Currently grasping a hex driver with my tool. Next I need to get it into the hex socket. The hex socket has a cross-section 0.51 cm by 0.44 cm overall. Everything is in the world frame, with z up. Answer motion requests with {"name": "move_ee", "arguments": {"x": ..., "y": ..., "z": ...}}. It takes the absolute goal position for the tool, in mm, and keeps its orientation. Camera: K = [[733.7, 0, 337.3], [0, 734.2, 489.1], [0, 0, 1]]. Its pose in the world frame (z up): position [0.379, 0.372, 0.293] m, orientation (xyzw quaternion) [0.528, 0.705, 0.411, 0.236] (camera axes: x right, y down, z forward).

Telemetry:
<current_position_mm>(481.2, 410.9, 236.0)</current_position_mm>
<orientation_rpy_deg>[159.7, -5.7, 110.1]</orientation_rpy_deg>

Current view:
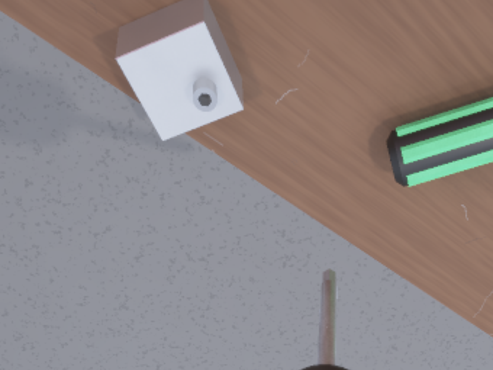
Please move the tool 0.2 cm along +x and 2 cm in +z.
{"name": "move_ee", "arguments": {"x": 483.2, "y": 410.9, "z": 256.0}}

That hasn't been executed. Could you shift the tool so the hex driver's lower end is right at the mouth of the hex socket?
{"name": "move_ee", "arguments": {"x": 479.3, "y": 371.3, "z": 156.5}}
